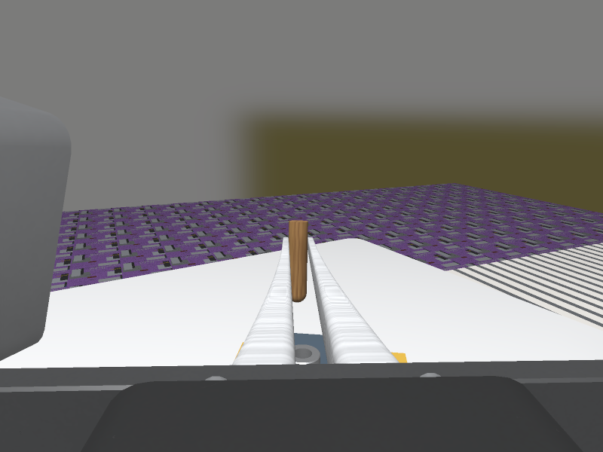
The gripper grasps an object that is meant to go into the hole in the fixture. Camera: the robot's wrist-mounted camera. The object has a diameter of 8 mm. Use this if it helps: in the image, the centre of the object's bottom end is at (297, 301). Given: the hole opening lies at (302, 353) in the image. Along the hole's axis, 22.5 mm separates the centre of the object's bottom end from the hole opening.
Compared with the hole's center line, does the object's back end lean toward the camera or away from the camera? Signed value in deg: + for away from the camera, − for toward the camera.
8.3
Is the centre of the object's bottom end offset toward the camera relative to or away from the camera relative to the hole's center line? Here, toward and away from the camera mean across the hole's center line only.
away
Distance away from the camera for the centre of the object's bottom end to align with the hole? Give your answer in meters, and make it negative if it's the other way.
-0.003
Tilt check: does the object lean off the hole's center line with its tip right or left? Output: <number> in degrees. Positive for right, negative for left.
-0.4
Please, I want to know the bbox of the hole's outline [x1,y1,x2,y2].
[293, 348, 312, 358]
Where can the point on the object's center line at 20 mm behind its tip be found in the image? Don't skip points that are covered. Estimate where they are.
(297, 255)
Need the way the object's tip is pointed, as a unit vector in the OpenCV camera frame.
[-0.02, 0.99, 0.11]
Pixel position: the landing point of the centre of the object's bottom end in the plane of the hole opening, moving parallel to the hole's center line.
(296, 349)
